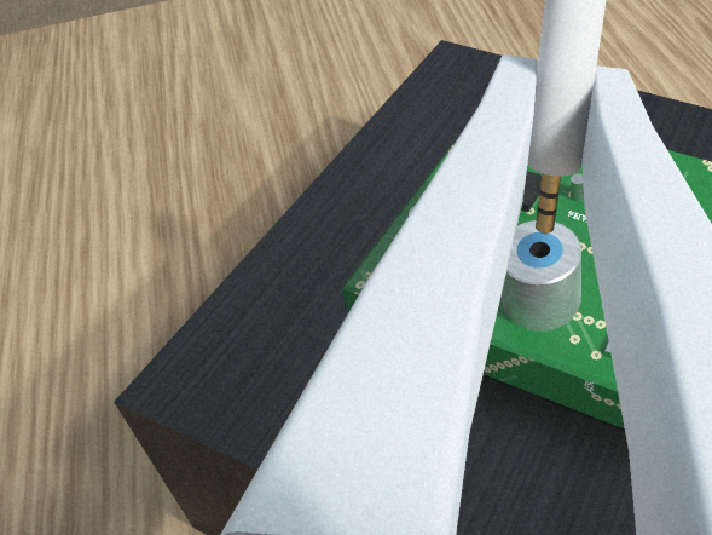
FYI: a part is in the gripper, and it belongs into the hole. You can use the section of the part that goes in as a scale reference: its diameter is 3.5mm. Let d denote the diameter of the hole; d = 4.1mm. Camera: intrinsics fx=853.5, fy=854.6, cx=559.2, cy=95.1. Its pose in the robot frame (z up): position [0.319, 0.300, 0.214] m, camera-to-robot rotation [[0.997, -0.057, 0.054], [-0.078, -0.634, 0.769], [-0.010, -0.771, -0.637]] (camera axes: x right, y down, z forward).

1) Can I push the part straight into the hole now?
Not yet. Swing the part's upper end 8° left and 18° to the near side, pivoting on its leading end. Shift the part 1 mm left and 3 mm to the far side. Then push it straight in.
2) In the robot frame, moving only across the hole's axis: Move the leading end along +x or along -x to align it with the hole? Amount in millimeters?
-x, 1 mm
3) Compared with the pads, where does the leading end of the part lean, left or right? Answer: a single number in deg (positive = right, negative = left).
0
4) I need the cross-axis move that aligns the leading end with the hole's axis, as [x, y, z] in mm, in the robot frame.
[-0.9, 2.9, 0.0]
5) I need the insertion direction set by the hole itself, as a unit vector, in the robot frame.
[0.00, 0.00, -1.00]
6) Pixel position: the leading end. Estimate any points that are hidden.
[544, 230]
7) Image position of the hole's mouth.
[539, 249]
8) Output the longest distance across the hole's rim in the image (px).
21 px
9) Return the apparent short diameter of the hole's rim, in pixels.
16 px
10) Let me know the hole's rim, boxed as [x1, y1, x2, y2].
[529, 241, 550, 258]
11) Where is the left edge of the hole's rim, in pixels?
[529, 250]
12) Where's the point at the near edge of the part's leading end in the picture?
[544, 234]
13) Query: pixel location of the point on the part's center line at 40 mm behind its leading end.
[572, 24]
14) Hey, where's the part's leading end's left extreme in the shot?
[537, 229]
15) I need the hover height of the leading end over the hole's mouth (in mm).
9 mm
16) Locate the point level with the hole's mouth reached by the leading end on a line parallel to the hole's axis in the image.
[545, 261]
